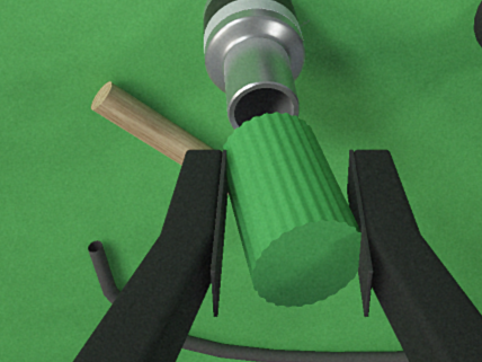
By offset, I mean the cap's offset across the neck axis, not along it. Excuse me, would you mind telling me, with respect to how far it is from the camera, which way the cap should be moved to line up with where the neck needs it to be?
Nearer the camera

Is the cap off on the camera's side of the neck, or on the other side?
the other side

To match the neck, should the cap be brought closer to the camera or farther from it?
Closer

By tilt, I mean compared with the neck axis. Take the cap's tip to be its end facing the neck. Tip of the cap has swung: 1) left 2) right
1

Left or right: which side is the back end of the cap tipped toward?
Right
